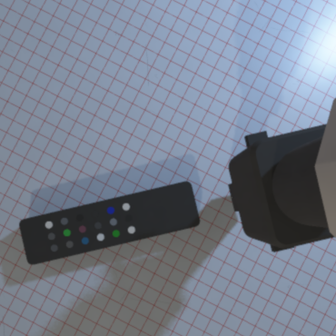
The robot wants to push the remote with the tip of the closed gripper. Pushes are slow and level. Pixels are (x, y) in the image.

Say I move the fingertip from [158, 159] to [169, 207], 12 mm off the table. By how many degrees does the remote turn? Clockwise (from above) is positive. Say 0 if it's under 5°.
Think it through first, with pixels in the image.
In the image, it goes mostly down.
The center of mass is at [111, 222].
The push's line passes right of the center of mass.
Pushing down, right of the center of mass, turns it clockwise.
Answer: 19
